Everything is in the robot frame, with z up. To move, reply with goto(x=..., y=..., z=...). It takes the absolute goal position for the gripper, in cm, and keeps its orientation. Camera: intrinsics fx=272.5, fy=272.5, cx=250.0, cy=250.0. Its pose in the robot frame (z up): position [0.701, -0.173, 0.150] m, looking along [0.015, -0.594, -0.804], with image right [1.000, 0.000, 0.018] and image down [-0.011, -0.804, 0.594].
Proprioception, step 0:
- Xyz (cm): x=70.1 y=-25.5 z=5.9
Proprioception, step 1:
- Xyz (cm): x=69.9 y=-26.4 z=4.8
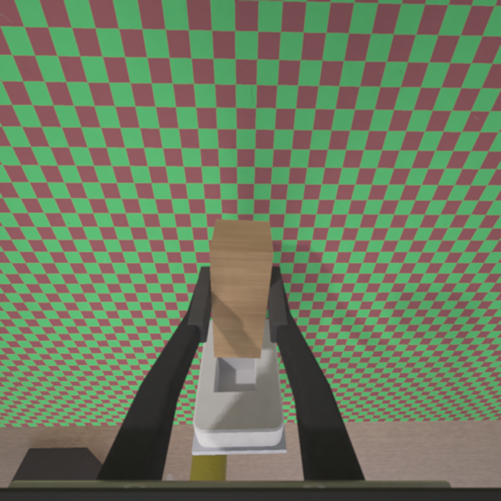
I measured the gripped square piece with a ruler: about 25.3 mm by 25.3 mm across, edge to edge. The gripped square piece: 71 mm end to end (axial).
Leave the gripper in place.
goto(x=69.9, y=-26.4, z=4.8)
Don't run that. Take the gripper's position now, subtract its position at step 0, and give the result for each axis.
x=-0.2 y=-0.9 z=-1.1
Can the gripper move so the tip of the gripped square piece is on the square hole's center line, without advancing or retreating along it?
goto(x=69.7, y=-26.4, z=5.0)
